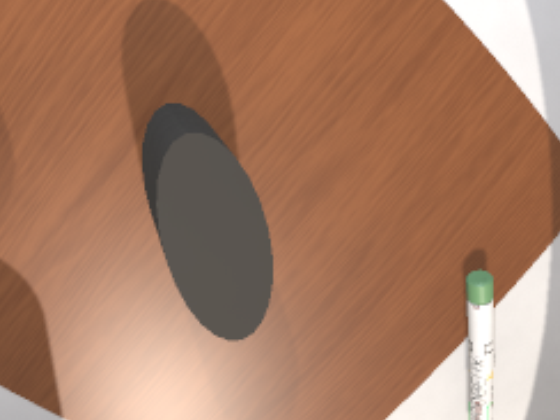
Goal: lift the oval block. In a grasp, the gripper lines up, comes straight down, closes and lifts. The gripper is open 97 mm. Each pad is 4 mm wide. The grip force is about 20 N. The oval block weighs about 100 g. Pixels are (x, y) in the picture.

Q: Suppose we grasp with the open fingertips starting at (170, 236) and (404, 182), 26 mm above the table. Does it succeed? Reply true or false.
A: false
